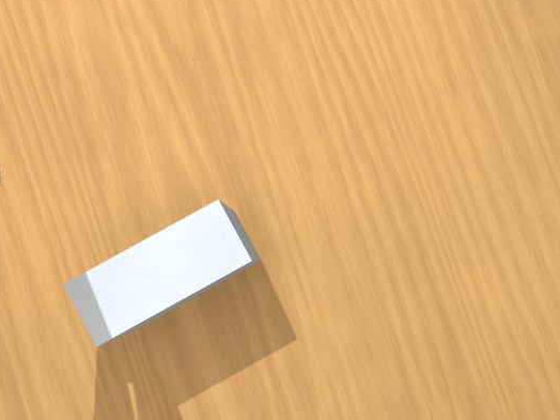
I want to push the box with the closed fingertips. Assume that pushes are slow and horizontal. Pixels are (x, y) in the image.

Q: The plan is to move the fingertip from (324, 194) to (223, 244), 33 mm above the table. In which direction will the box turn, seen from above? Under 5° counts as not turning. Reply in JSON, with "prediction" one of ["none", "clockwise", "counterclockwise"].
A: {"prediction": "none"}
